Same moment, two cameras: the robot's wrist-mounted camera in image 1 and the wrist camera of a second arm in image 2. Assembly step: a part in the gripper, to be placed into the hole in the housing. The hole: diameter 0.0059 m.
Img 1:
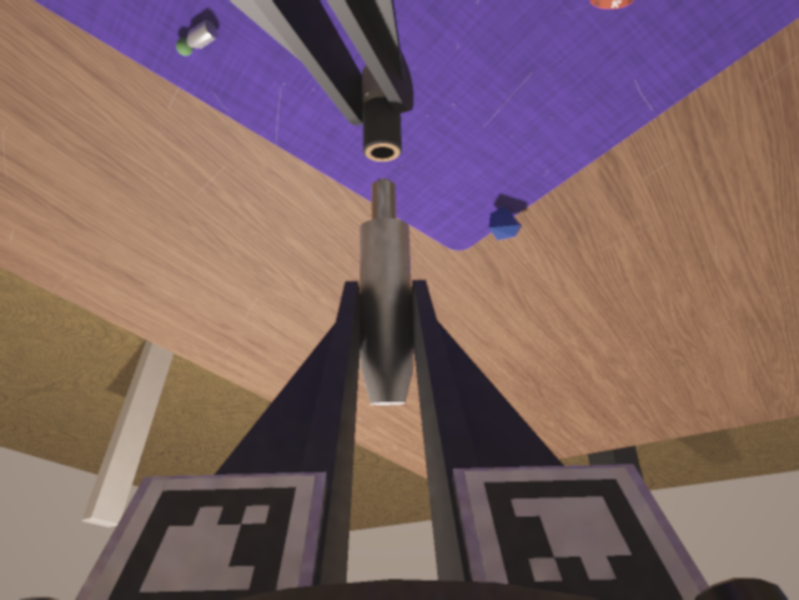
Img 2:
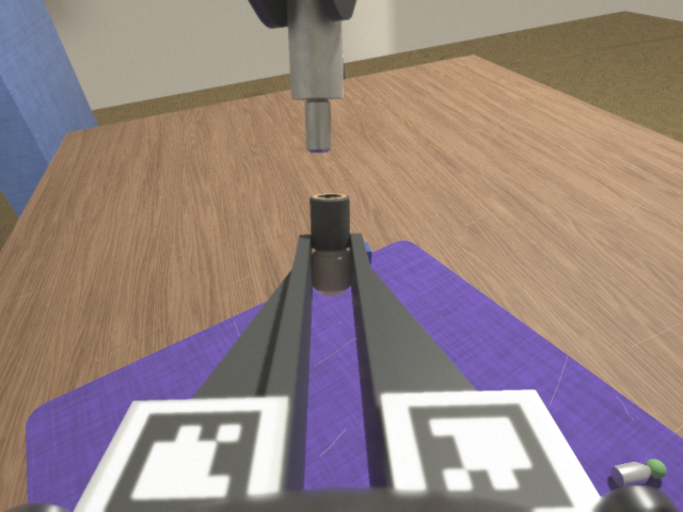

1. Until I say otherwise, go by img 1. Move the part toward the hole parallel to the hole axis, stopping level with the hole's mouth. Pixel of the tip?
(382,141)
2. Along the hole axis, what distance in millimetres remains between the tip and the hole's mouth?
10.3 mm
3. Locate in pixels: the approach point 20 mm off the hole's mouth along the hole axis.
(384,231)
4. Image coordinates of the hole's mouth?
(382,152)
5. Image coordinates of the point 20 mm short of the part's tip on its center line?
(385,267)
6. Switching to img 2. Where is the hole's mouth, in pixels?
(329,196)
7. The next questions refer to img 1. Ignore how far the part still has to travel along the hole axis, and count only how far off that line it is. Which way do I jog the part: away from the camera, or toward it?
away
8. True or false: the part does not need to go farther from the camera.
False
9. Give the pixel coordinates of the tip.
(383,182)
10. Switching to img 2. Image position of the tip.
(319,152)
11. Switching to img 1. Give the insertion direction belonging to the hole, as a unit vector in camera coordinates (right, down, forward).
[-0.02, -0.97, 0.25]
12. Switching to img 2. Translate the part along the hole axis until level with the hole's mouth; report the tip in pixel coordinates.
(320,199)
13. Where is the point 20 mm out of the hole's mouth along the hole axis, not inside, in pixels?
(327,106)
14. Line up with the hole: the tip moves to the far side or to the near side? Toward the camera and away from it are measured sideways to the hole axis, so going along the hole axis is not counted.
Far side
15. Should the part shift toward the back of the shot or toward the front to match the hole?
Toward the back
